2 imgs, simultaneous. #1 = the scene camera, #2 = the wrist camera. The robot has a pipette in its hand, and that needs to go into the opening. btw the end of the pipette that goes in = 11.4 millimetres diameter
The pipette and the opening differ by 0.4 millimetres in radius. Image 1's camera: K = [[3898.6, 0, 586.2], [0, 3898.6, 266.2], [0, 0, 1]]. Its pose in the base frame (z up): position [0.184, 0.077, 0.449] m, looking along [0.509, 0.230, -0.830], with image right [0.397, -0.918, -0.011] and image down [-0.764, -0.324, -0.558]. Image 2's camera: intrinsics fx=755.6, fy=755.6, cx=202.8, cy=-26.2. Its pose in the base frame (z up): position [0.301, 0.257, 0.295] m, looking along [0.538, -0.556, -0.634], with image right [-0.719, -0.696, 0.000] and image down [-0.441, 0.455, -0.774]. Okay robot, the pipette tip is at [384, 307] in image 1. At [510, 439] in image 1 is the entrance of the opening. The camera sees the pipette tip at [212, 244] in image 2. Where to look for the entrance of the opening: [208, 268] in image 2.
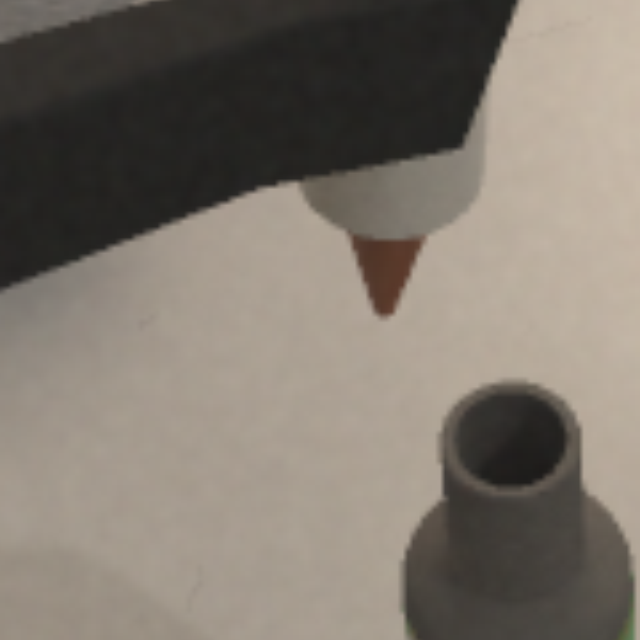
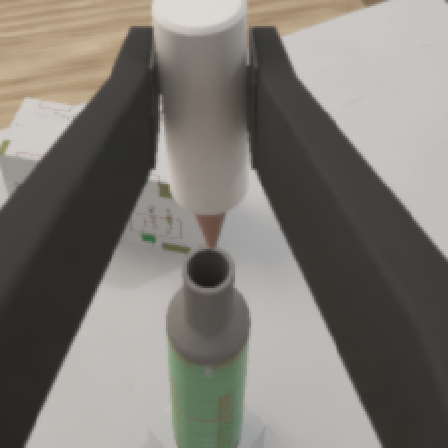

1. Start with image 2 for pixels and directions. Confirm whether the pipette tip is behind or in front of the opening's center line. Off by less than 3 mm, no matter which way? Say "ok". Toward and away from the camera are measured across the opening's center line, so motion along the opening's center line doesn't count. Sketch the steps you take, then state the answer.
Image 2: tip at [212, 244], opening at [208, 268]
Image 1: tip at [384, 307], opening at [510, 439]
Let g be the gap along the axis, d the offset away from image 2's camera, and s the offset to the right in image 2
s ≈ 1.0 mm
In image 2 it looks 5.5 mm out along the axis: 0.49 g + 0.87 d = 5.5
In image 1 it looks -11.9 mm across the axis (right is positive): 0.96 d + 0.28 s = -11.9
Solving: g = 33.8 mm, d = -12.7 mm
So: In front

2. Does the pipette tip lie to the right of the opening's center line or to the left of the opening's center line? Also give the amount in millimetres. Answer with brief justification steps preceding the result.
Tip at [212, 244], opening at [208, 268]
Gap along the axis ≈ 33.7 mm
Pushed straight in, it lands at [211, 311]
Its miss has a component of 3.7 px to the right
Scale that way ≈ 3.58 px/mm
Offset = 3.7 / 3.58 = 1.0 mm
So: 1.0 mm right

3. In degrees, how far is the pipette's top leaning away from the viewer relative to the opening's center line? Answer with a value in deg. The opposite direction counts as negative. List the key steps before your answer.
If it were straight, the pipette would be seen about 31° from end-on
It's seen about 37° from end-on
Its top leans 37 - 31 = 6° away from the viewer, so its tip points toward the viewer
So: 6
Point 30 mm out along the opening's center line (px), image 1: [502, 284]
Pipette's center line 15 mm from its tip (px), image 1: [387, 213]
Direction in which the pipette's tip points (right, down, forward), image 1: [-0.06, 0.62, 0.78]
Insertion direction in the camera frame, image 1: [0.01, 0.56, 0.83]
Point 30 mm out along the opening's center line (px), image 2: [208, 207]
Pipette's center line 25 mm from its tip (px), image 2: [208, 174]
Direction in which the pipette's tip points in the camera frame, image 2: [0.04, 0.83, 0.56]
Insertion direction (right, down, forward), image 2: [0.00, 0.77, 0.63]
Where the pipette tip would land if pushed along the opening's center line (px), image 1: [401, 482]
